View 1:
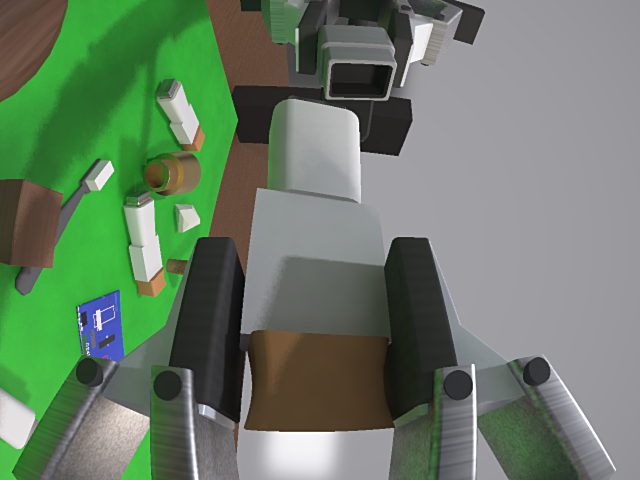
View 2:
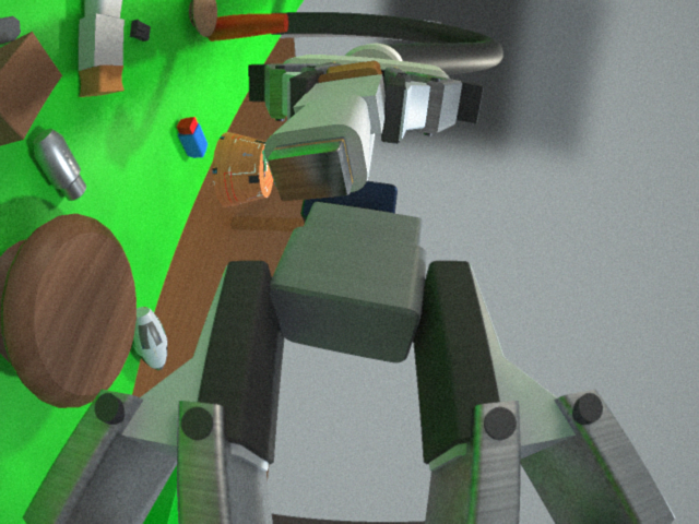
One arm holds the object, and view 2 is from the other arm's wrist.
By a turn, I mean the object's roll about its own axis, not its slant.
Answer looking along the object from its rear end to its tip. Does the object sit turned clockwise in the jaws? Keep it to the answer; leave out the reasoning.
Yes
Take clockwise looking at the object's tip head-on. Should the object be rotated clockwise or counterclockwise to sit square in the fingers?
Clockwise
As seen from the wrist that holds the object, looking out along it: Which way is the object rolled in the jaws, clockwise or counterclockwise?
Clockwise
